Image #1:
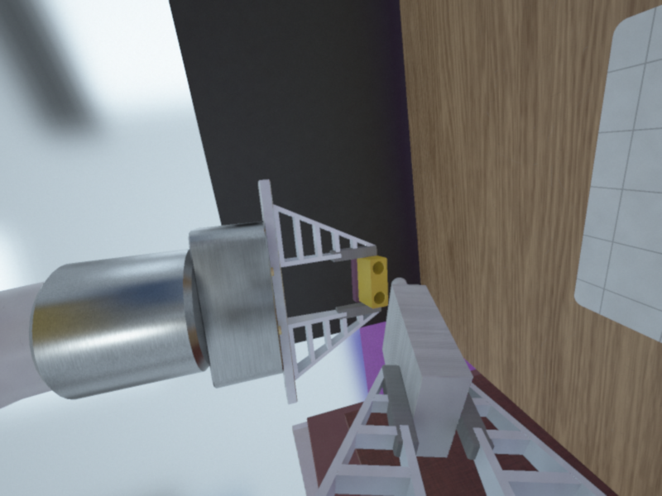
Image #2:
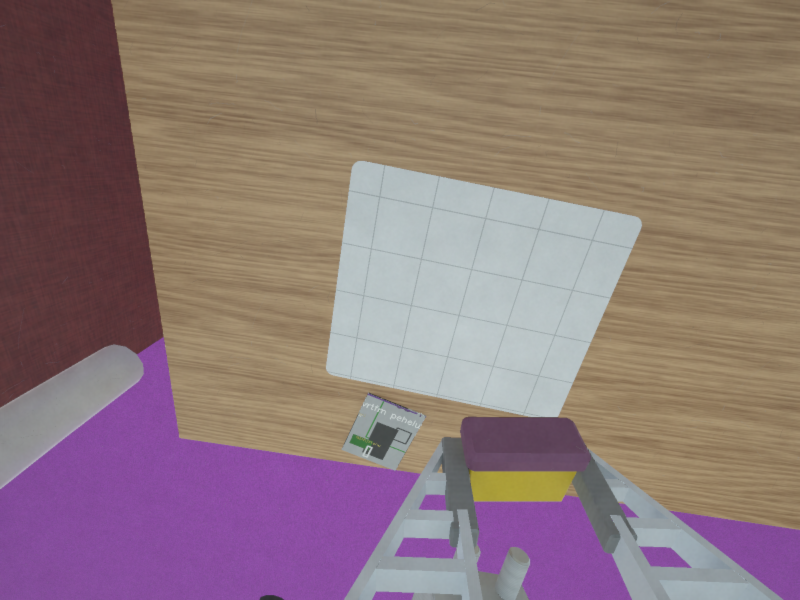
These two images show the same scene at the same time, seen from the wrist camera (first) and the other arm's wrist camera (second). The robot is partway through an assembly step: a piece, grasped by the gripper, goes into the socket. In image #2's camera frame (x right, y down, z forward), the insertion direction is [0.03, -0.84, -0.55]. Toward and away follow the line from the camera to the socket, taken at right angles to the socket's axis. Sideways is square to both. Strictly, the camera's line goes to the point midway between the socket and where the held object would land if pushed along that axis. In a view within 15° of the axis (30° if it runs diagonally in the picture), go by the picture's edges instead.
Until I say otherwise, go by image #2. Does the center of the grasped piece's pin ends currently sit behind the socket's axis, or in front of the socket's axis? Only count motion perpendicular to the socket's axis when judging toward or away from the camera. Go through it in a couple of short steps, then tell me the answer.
Image #2: leading end at (495, 550), socket at (508, 482)
Image #1: leading end at (396, 299), socket at (379, 283)
Let g be the gap along the axis, d the offset away from image #2's camera, and s the offset to the right in image #2
s ≈ 3.2 mm
In image #2 it looks 21.3 mm out along the axis: 0.56 g - 0.83 d + 0.02 s = 21.3
In image #1 it looks 10.8 mm out along the axis: 0.57 g + 0.41 d - 0.71 s = 10.8
Solving: g = 27.8 mm, d = -6.8 mm
So: In front

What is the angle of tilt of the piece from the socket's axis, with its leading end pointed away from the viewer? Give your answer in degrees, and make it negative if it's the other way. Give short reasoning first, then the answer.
Leading end at (495, 550)
10 mm back along its center line: (485, 575)
If it were straight, that would be at (490, 563)
The difference has a component of 14.8 px toward the viewer
At about 3.02 px/mm, that's 14.8 / 3.02 = 4.9 mm
Its tail end leans asin(4.9 / 10) = 29° that way, so its leading end points away from the viewer
So: +29

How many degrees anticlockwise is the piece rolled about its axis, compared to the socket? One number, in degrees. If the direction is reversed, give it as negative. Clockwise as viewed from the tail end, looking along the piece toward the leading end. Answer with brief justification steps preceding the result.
Across its leading end, its midline runs from (460, 544) to (529, 556)
Matched to the socket, that would run from (460, 542) to (529, 557)
So it's rolled about 2° clockwise
So: -2
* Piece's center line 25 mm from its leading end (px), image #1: (407, 332)
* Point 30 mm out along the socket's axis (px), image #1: (410, 295)
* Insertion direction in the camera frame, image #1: [-0.39, -0.11, 0.91]
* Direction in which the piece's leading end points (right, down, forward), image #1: [0.01, -0.42, 0.91]
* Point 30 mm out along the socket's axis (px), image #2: (492, 529)
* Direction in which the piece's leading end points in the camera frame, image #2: [0.30, -0.94, -0.13]
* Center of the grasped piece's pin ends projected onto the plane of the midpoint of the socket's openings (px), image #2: (511, 507)
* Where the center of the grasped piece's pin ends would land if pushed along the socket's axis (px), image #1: (368, 286)
